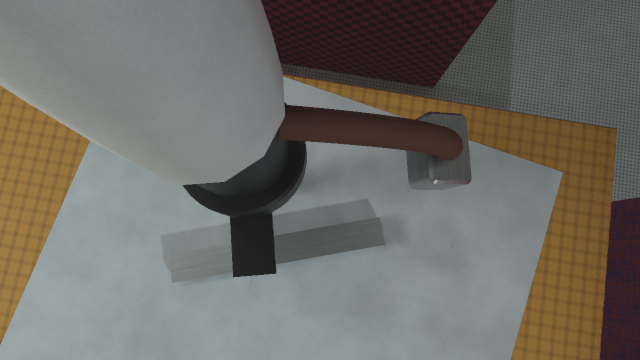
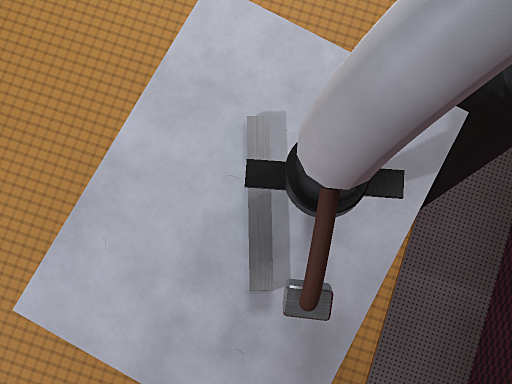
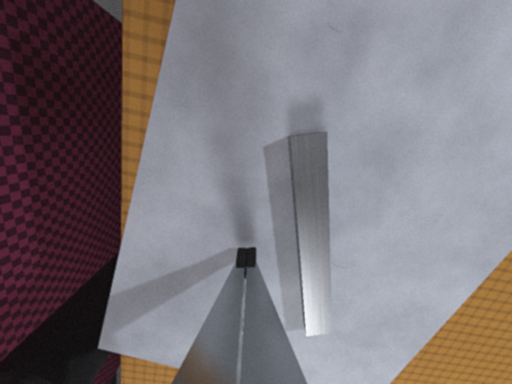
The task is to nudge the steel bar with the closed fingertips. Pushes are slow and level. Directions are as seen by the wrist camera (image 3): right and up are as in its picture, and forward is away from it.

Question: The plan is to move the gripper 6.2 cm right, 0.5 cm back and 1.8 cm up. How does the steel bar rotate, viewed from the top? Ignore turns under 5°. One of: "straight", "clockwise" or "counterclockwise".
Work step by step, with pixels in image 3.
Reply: The push goes from (247, 252) to (326, 230).
In image 3, it goes mostly right.
The center of mass is at (312, 247).
The push's line passes above the center of mass.
Pushing right, above the center of mass, turns it clockwise.
Answer: clockwise
